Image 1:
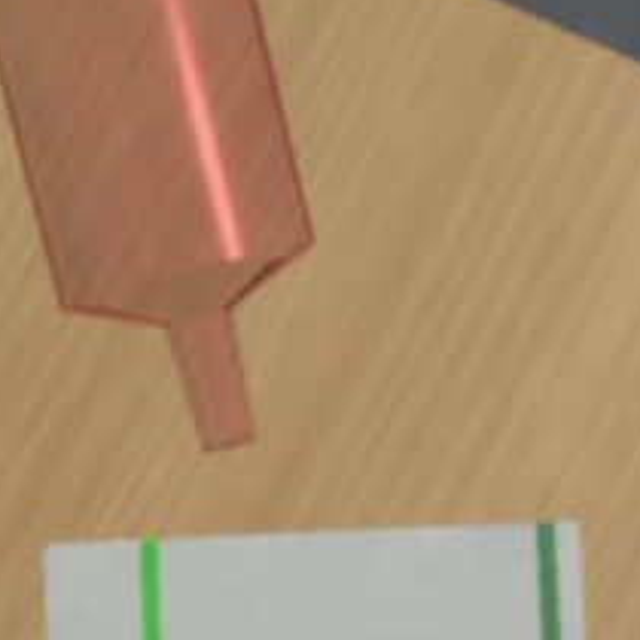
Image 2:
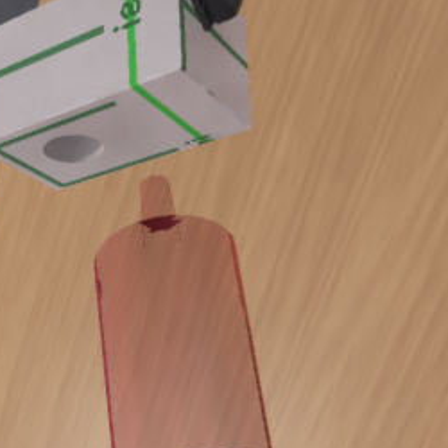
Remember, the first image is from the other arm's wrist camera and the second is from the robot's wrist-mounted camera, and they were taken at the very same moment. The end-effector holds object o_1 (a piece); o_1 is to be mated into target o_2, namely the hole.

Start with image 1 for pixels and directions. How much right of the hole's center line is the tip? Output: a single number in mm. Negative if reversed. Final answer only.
-12
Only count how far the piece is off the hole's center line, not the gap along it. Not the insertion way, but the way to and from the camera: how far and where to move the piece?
3 mm closer to the camera
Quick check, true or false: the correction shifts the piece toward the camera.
True
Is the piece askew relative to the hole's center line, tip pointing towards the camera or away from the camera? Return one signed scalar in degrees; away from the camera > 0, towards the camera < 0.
11
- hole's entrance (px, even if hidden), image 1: [394, 537]
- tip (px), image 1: [230, 445]
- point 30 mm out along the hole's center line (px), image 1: [375, 124]
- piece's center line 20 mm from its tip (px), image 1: [162, 181]
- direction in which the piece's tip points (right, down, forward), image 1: [0.25, 0.96, 0.12]
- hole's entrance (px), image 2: [73, 149]
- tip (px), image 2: [154, 184]
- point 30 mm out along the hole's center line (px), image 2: [78, 347]
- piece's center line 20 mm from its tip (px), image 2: [171, 305]
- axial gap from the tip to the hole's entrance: 8 mm
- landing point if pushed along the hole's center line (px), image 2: [152, 134]
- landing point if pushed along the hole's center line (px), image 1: [234, 546]
